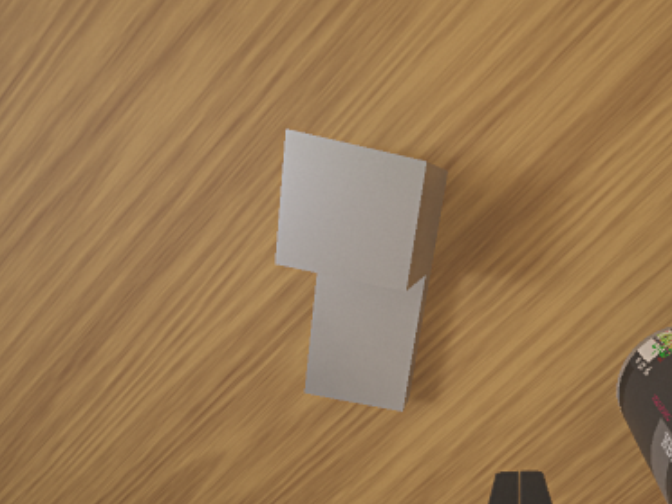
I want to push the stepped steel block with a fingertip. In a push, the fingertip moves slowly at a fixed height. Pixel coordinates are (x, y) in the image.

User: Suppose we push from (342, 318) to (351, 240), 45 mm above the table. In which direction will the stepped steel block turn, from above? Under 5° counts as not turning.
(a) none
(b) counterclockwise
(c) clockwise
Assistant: a

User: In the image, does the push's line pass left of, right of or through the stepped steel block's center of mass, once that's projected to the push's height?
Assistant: Through it

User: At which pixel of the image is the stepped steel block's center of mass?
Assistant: (370, 250)

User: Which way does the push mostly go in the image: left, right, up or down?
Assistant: up
